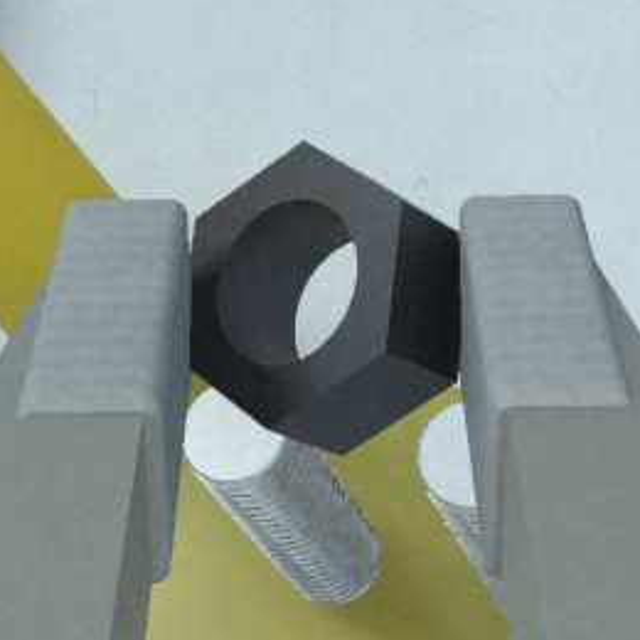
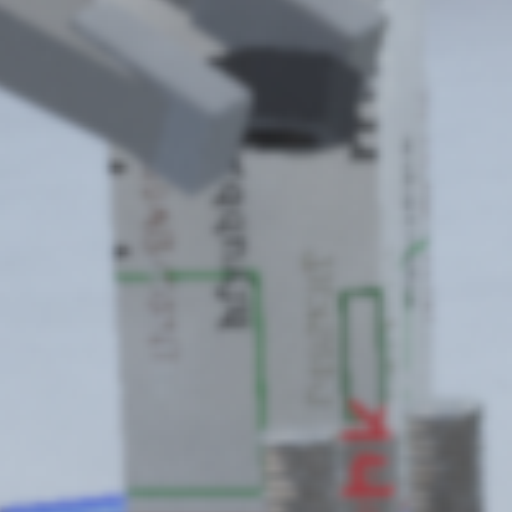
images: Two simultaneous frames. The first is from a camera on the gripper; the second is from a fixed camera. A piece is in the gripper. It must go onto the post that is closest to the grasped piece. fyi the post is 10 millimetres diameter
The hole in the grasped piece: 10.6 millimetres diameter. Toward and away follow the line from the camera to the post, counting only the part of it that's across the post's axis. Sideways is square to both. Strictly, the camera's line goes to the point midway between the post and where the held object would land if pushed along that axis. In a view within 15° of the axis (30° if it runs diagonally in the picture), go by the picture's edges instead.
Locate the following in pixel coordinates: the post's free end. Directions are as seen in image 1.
(473, 452)

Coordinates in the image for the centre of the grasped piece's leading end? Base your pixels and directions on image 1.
(361, 316)

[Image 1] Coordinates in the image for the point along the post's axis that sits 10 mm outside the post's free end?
(449, 405)

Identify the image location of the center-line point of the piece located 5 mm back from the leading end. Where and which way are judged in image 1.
(317, 295)

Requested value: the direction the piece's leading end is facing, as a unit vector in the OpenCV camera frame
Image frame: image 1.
[0.56, 0.34, 0.76]

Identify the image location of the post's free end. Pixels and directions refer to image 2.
(300, 430)

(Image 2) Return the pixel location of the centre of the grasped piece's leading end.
(275, 138)

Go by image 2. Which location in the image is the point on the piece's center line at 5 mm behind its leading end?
(280, 96)

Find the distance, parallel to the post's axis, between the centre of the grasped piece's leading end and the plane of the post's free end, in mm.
34 mm

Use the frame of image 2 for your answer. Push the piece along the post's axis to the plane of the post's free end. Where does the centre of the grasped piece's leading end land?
(285, 426)

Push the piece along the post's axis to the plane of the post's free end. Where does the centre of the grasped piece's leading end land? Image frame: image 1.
(461, 494)

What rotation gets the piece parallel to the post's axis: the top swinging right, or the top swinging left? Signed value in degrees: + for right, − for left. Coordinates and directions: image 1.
21

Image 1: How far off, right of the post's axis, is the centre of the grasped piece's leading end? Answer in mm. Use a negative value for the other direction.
-2

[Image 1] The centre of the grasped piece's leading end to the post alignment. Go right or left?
right

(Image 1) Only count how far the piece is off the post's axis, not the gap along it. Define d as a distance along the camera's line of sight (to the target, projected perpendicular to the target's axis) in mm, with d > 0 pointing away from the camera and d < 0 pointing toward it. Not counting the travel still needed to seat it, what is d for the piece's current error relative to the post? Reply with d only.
-3

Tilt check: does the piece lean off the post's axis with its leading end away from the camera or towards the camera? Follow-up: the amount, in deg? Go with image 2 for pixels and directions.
towards, 19°

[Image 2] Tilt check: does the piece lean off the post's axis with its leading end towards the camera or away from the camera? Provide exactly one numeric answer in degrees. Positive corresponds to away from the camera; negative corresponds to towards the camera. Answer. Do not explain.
-19
